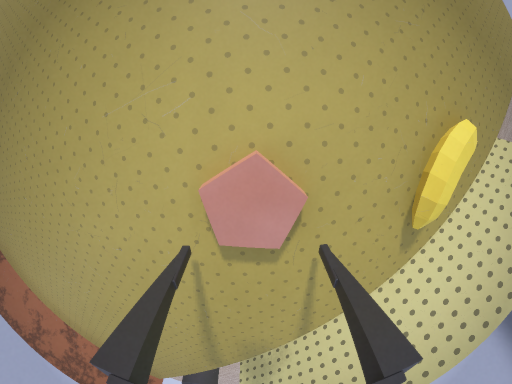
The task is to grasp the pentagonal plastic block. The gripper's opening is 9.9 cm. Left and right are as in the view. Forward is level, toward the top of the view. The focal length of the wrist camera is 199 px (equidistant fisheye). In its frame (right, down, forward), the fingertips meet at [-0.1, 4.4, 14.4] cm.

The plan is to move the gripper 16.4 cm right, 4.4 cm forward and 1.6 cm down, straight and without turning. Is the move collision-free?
No

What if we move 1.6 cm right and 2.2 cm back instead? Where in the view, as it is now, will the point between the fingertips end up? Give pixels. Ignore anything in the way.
[274, 271]

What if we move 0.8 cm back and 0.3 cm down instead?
[254, 256]

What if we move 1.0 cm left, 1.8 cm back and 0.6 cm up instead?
[242, 272]

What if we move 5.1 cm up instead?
[255, 306]
